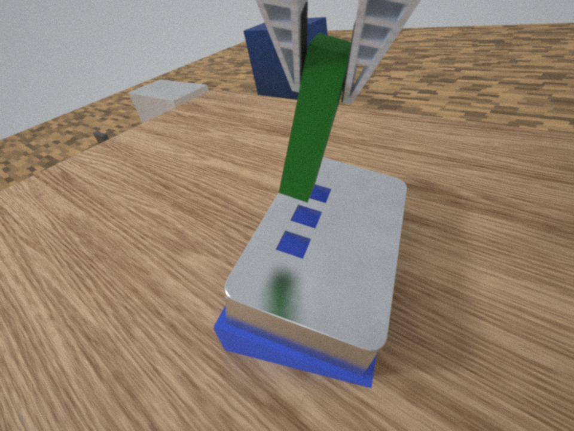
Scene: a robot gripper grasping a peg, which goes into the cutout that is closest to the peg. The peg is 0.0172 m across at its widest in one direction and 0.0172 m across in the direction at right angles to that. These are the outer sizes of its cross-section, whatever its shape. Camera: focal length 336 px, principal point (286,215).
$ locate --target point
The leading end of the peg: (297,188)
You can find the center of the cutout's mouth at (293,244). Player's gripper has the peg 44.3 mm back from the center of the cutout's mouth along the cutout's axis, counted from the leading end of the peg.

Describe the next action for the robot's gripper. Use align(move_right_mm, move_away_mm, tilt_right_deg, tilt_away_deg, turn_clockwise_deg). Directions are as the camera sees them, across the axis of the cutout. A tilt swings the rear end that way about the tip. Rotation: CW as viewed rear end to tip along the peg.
align(3.6, -2.6, -4, 1, 2)
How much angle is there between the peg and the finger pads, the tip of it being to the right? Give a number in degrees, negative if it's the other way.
-3.9
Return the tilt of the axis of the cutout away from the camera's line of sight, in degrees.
41.9 deg
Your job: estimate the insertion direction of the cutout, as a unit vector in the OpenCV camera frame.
[-0.10, 0.72, 0.69]
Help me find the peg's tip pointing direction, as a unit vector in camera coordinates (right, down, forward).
[-0.17, 0.70, 0.70]
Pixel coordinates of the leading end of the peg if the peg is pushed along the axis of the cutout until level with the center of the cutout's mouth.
(288,240)
